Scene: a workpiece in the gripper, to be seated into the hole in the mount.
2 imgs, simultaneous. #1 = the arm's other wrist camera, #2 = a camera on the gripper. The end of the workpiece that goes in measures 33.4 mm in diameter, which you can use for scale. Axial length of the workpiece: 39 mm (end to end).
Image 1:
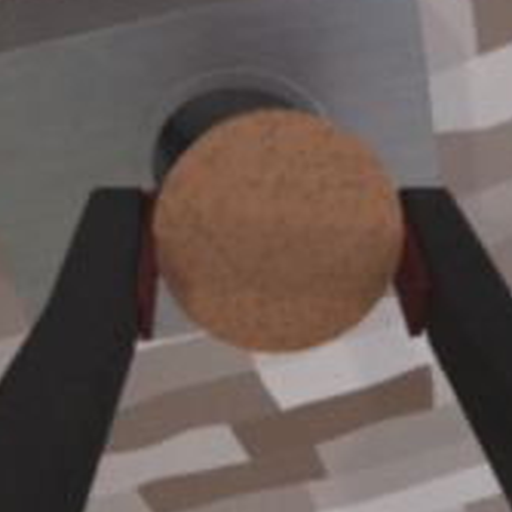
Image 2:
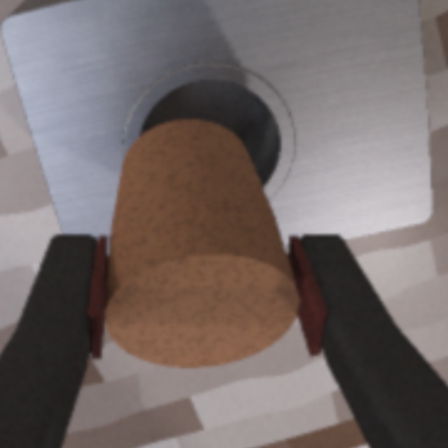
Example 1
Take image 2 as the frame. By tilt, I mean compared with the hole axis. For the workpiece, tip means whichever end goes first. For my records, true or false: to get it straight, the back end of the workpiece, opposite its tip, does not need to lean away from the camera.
True

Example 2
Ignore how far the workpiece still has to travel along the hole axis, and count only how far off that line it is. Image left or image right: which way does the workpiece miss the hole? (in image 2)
Image left
